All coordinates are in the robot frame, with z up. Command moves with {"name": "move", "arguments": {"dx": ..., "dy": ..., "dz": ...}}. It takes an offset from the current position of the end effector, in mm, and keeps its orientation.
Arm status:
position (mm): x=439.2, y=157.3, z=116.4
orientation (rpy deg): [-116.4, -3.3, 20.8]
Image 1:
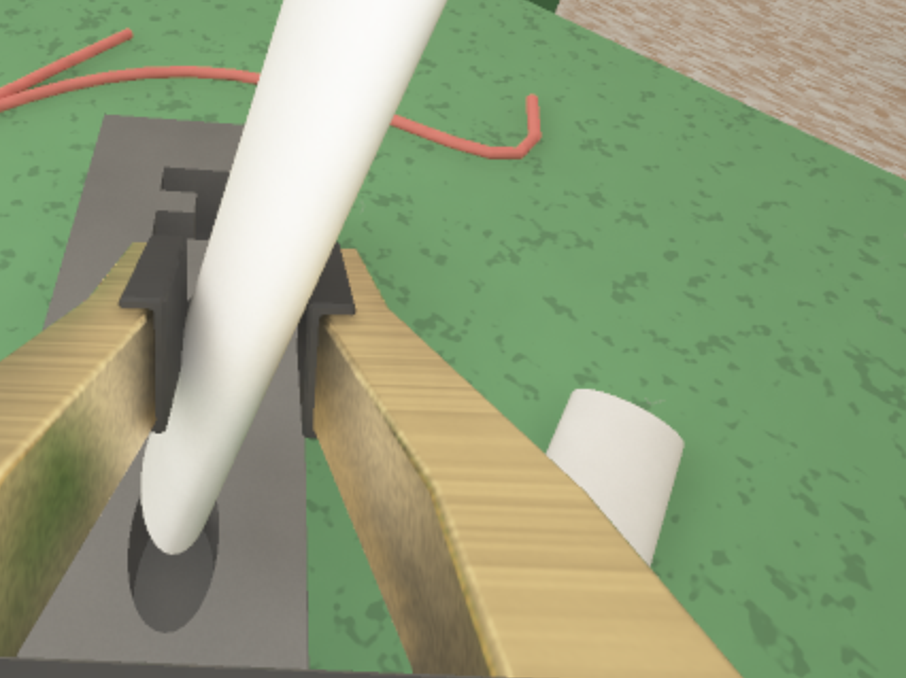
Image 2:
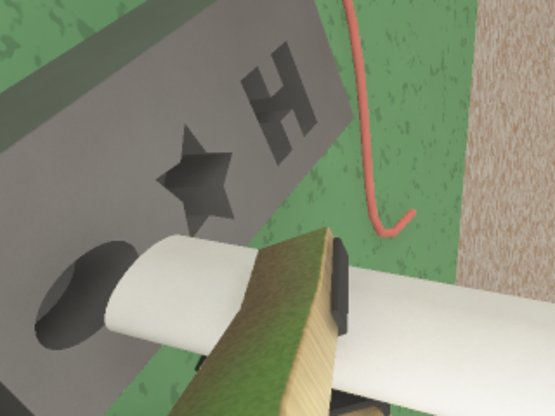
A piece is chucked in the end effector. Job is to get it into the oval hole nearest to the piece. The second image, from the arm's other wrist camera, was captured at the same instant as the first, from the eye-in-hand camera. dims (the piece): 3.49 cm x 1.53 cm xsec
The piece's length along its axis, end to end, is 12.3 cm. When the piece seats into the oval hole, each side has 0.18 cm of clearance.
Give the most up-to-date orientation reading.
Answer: [-116.4, -3.3, 20.8]
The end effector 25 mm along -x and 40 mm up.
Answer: {"name": "move", "arguments": {"dx": -25.0, "dy": 0.0, "dz": 40.0}}
